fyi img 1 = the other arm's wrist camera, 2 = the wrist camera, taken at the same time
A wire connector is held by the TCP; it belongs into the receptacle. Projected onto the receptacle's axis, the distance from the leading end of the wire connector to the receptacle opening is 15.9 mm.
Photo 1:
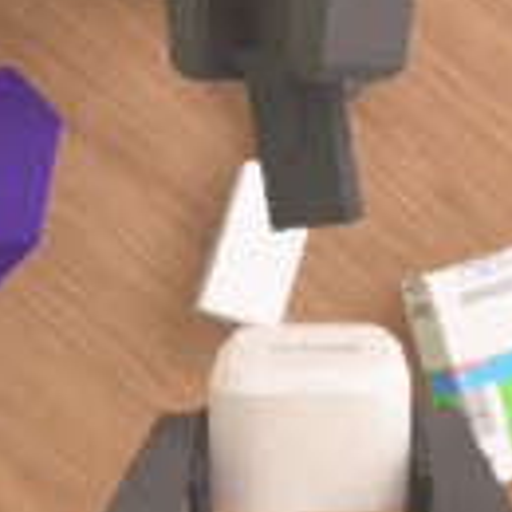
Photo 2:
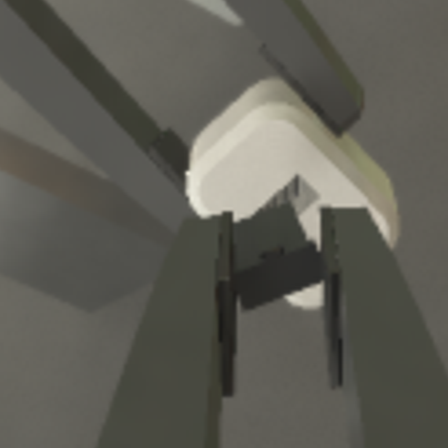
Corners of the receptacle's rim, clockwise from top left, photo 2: (248, 218), (298, 173), (321, 196), (271, 241)
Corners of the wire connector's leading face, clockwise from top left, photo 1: (270, 233), (288, 226), (364, 217), (347, 224)
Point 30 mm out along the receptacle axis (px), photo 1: (315, 109)
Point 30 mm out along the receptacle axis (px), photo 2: (285, 290)
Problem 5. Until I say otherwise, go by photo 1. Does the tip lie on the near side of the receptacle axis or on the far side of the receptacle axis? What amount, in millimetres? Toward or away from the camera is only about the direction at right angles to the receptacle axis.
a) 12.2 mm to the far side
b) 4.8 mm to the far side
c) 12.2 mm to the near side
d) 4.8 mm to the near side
d
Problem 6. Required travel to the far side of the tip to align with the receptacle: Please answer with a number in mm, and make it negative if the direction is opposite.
4.8
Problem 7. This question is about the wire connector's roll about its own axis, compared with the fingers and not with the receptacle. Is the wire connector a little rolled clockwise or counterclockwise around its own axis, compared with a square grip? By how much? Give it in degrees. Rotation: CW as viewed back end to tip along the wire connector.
Counterclockwise, 16 degrees
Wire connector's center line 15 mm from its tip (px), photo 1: (297, 104)
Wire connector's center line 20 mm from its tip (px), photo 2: (277, 271)
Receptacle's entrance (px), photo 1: (315, 348)
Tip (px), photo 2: (262, 228)
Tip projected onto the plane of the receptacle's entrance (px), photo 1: (317, 356)
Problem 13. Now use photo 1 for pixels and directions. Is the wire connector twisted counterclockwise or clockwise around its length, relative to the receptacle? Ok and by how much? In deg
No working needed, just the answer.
Clockwise, 26 degrees
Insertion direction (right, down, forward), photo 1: [0.00, 1.00, -0.02]
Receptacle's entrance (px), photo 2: (284, 207)
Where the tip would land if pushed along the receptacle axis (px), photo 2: (263, 188)
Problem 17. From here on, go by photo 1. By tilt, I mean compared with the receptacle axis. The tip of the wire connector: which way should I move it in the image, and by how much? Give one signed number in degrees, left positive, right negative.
9°
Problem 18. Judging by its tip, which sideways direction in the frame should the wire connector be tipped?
Left
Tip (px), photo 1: (317, 225)
